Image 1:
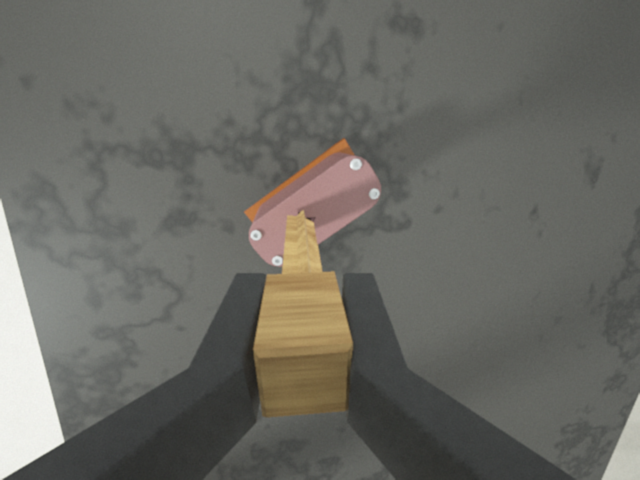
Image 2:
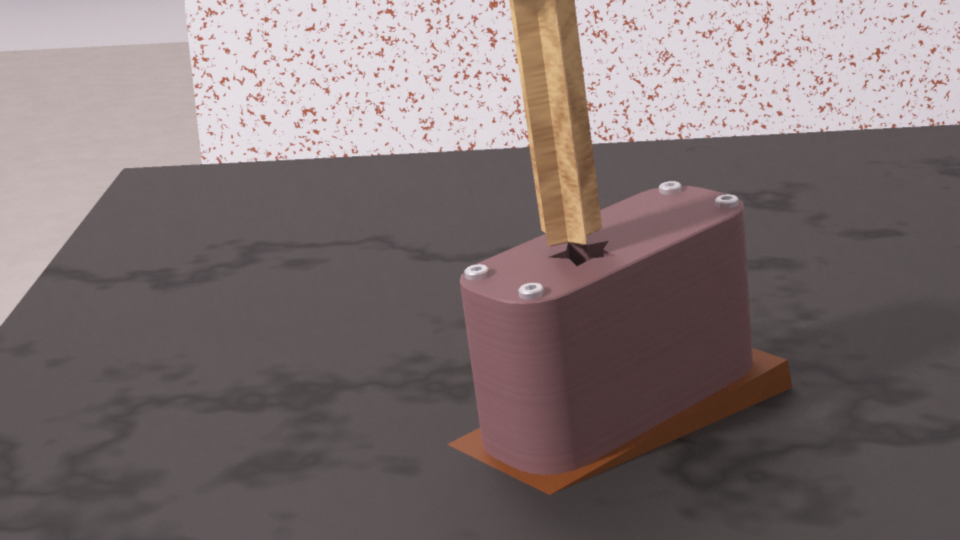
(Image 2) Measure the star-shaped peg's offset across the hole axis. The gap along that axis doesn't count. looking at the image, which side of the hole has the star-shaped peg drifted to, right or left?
left
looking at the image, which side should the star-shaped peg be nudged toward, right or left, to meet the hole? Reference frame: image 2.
right
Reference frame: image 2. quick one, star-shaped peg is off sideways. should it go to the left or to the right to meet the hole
to the right
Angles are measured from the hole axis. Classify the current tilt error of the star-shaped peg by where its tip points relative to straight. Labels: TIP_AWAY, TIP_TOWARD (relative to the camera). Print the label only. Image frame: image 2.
TIP_AWAY
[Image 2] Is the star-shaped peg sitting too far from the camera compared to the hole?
Yes
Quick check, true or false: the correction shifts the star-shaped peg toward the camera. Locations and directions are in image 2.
True
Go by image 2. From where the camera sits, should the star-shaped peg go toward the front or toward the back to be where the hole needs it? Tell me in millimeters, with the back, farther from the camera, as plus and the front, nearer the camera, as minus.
-2.2 mm
